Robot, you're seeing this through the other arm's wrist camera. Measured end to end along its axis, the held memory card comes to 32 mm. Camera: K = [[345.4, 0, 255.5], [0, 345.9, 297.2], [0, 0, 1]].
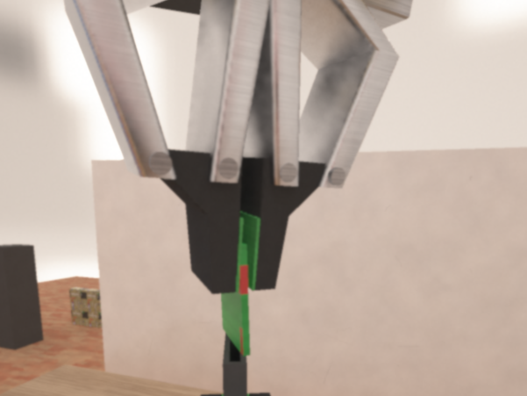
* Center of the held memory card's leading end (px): (235, 341)
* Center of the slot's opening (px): (234, 346)
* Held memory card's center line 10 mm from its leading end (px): (233, 311)
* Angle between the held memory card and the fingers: 7.8 degrees
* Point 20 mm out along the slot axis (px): (234, 282)
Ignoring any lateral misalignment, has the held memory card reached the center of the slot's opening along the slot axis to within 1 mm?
Yes
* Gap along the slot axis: 0.8 mm
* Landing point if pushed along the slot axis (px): (235, 343)
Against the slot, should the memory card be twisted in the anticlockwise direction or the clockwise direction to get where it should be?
clockwise
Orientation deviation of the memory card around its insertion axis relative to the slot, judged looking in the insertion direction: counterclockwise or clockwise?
counterclockwise
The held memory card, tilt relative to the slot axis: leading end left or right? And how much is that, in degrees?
1.7 degrees right
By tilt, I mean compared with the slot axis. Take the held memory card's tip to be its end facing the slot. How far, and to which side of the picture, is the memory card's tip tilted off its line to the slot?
1.7° to the right
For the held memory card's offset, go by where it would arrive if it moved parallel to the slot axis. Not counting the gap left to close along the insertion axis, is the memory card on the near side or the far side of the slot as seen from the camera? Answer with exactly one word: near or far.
far
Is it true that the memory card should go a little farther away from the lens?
No
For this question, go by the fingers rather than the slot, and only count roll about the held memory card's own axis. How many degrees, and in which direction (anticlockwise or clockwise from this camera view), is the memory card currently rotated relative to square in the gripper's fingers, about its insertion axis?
5.4°, clockwise
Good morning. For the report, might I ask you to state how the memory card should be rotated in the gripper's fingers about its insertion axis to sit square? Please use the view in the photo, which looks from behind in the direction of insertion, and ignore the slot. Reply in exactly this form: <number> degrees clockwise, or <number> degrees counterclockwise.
5.4 degrees counterclockwise
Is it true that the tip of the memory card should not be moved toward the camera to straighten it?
No
